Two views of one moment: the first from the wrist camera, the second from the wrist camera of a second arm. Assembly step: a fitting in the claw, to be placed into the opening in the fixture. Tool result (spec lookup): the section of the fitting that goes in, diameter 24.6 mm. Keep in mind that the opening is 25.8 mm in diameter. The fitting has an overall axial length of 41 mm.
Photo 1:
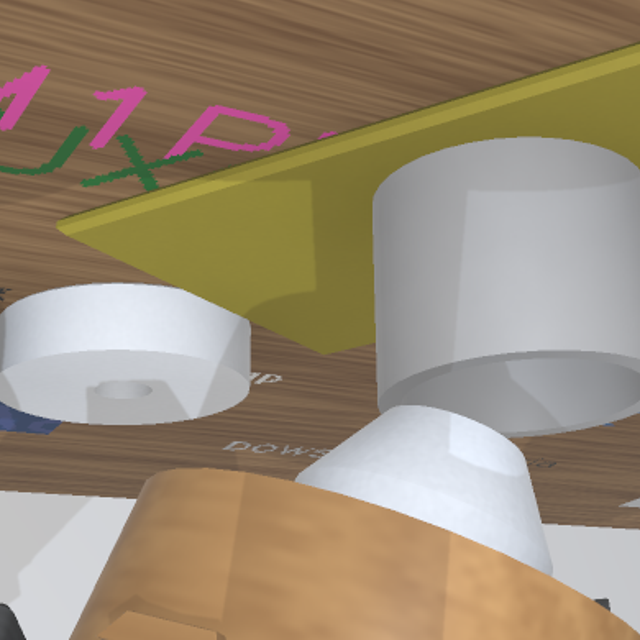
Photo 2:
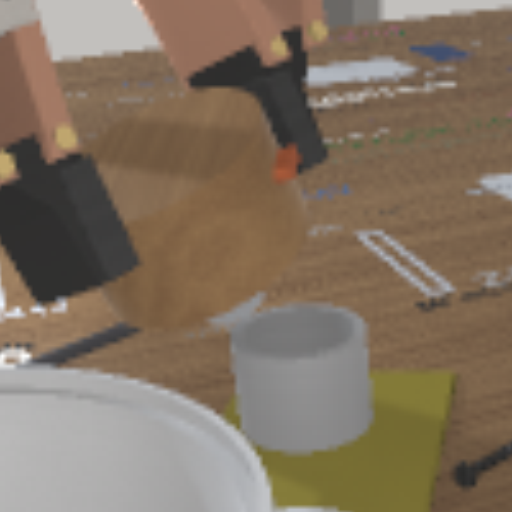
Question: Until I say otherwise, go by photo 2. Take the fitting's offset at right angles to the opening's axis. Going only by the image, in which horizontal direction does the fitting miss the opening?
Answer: Leftward
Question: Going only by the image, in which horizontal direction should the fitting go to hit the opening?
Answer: Rightward
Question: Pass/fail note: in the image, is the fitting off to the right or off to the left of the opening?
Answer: Off to the left
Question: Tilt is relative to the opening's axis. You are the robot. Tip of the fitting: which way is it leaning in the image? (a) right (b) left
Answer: a
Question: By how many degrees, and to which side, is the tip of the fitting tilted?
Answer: 19° to the right
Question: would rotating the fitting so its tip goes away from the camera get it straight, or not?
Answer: no
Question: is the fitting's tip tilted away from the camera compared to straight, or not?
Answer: yes
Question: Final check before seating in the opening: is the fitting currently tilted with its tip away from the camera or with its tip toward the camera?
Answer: It is tilted with its tip 13° away from the camera.
